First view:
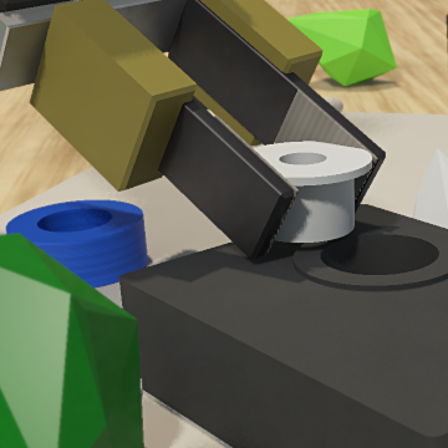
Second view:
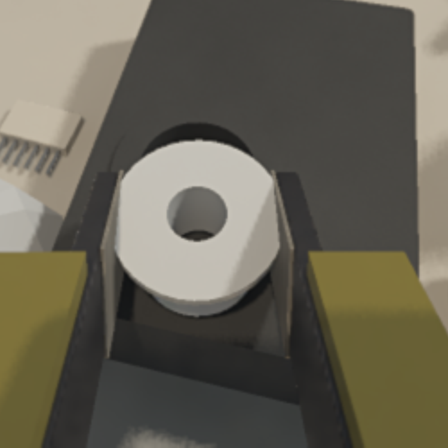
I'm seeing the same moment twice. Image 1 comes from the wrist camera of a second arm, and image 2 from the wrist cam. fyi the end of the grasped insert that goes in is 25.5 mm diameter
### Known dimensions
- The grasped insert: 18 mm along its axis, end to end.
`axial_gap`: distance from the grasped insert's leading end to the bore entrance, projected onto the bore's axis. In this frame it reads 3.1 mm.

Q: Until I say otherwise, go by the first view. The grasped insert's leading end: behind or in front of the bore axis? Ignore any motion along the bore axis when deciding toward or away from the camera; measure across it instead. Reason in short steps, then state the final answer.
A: The first view: lower end at (304, 226), bore at (379, 253)
The second view: lower end at (198, 255), bore at (197, 170)
Let g be the gap along the axis, d the offset away from the first view's camera, and s the offset to the right in the first view
s ≈ -18.4 mm
In the first view it looks 7.5 mm out along the axis: 0.94 g + 0.34 d + 0.01 s = 7.5
In the second view it looks 0.2 mm across the axis (right is positive): -0.79 d - 0.61 s = 0.2
Solving: g = 3.1 mm, d = 14.0 mm
=> Behind
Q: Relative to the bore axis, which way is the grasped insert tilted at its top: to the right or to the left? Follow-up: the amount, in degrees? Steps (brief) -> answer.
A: Lower end at (304, 226)
10 mm back along its center line: (303, 188)
If it were straight, that would be at (302, 188)
The difference has a component of 1.0 px to the right
At about 3.96 px/mm, that's 1.0 / 3.96 = 0.3 mm
Its top leans asin(0.3 / 10) = 2° that way, so its lower end points to the left
=> 2 degrees right
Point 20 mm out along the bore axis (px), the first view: (377, 174)
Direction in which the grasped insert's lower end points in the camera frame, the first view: [0.03, 0.93, 0.37]
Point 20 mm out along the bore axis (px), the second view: (197, 121)
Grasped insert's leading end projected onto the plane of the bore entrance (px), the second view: (198, 262)
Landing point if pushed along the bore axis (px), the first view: (305, 237)
